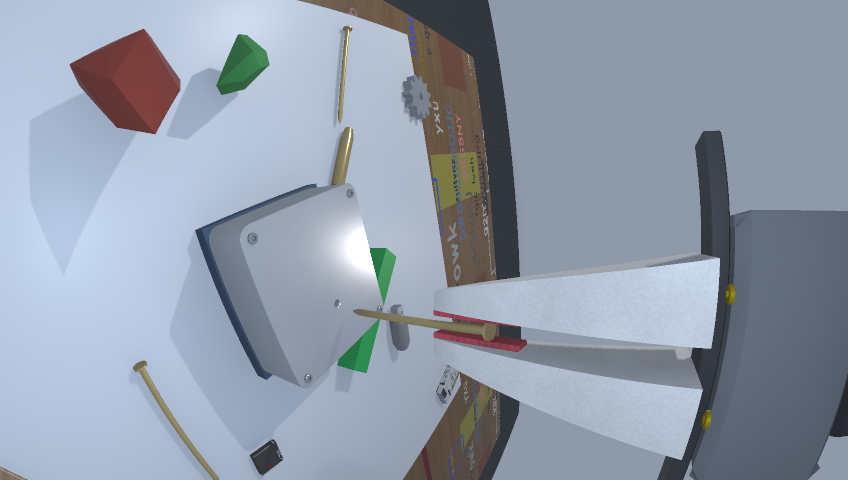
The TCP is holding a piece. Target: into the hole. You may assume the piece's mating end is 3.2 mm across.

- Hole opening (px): [337, 303]
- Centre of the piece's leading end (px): [353, 310]
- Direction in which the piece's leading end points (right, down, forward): [-0.73, 0.06, 0.68]
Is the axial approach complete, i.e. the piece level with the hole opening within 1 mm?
No
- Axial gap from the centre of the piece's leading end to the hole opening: 5.5 mm
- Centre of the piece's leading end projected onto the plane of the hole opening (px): [344, 309]
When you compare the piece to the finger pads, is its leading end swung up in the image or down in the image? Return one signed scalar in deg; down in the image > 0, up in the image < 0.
3
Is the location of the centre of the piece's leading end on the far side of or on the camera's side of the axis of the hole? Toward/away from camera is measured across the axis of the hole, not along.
Far side
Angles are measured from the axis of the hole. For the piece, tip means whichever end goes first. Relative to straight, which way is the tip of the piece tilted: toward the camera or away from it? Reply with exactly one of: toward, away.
away
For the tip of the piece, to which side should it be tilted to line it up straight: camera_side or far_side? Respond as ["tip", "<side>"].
["tip", "camera_side"]
